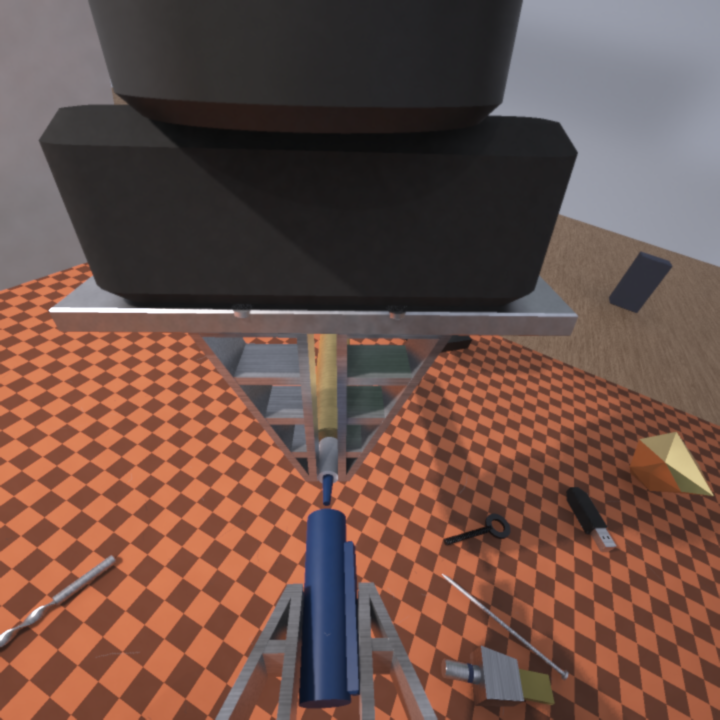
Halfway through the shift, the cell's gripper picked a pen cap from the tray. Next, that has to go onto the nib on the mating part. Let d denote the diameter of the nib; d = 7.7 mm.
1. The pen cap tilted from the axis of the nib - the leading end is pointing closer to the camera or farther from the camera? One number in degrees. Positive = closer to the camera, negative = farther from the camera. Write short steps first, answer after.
If it were straight, the pen cap would be seen about 56° from end-on
It's seen about 63° from end-on
Its tail end leans 63 - 56 = 7° farther from the camera, so its leading end points closer to the camera
Final answer: 7
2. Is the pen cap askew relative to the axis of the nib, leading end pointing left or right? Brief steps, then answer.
Leading end at (326, 517)
30 mm back along its center line: (325, 635)
If it were straight, that would be at (321, 629)
The difference has a component of 4.7 px right
At about 4.15 px/mm, that's 4.7 / 4.15 = 1.1 mm
Its tail end leans asin(1.1 / 30) = 2° that way, so its leading end points left
Final answer: left
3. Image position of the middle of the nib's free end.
(326, 503)
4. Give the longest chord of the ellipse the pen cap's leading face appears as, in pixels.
38
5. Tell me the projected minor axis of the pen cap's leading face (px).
18
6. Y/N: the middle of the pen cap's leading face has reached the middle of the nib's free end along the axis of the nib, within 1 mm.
no
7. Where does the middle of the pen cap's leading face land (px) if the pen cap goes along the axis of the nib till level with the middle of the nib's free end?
(327, 503)
